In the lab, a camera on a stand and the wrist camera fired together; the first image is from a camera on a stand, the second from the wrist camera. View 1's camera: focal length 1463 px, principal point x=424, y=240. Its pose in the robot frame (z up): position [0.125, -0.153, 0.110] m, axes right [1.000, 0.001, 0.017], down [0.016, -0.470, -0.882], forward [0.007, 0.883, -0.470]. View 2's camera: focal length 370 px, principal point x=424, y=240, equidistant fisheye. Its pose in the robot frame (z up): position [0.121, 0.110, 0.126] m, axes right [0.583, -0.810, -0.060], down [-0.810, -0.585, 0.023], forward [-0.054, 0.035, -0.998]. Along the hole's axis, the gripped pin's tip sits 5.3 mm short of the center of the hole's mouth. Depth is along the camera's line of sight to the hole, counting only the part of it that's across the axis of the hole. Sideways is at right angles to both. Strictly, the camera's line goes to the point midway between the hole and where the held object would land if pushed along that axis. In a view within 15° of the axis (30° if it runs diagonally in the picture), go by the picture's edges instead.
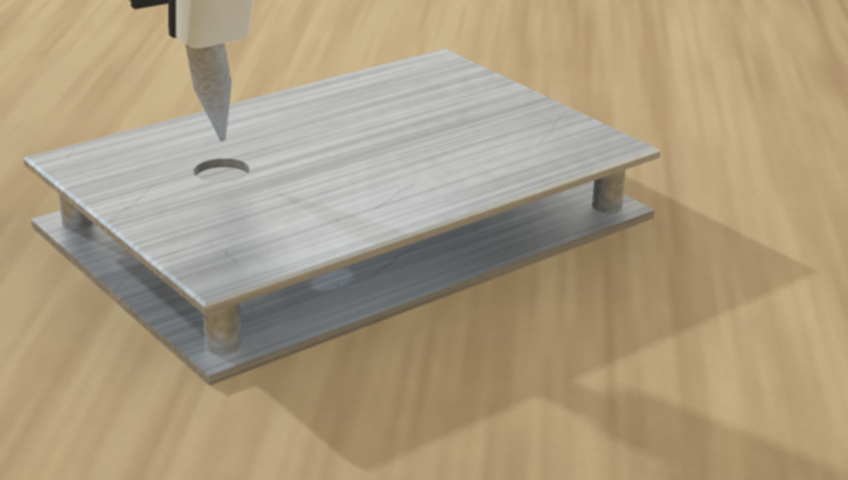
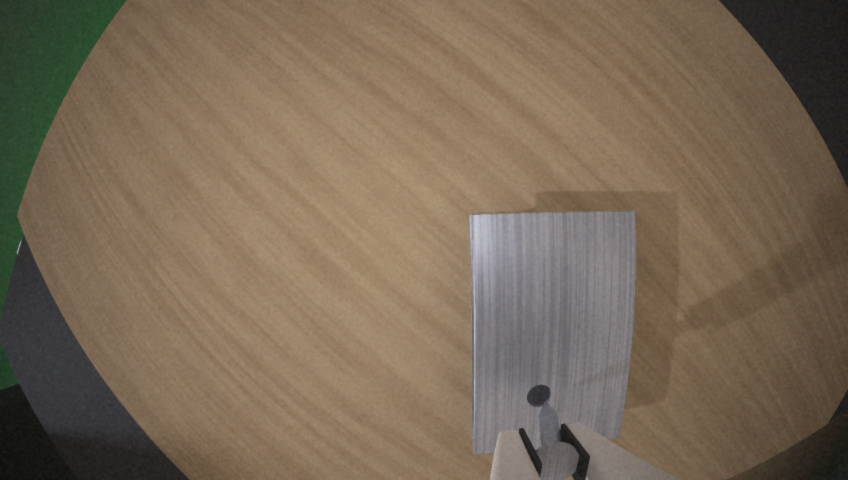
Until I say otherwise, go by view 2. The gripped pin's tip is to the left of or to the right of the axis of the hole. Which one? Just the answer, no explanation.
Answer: right
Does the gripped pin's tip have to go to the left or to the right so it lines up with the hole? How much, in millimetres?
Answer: left, 0.8 mm
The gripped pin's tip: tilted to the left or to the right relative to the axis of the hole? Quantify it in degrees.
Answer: right, 10 degrees
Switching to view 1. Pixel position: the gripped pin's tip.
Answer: x=223, y=140
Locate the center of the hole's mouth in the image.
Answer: x=221, y=170
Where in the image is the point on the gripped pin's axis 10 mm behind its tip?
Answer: x=211, y=77
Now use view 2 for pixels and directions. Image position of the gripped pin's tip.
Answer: x=545, y=402
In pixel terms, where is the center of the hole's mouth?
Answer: x=539, y=396
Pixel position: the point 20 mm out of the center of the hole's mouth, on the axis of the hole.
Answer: x=554, y=424
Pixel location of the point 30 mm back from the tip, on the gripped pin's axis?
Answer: x=553, y=458
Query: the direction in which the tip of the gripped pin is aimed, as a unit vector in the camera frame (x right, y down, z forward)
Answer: [0.22, -0.08, 0.97]
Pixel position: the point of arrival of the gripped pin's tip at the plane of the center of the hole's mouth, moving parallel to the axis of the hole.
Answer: x=541, y=395
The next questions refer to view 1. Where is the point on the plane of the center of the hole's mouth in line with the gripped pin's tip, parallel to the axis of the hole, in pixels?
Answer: x=224, y=172
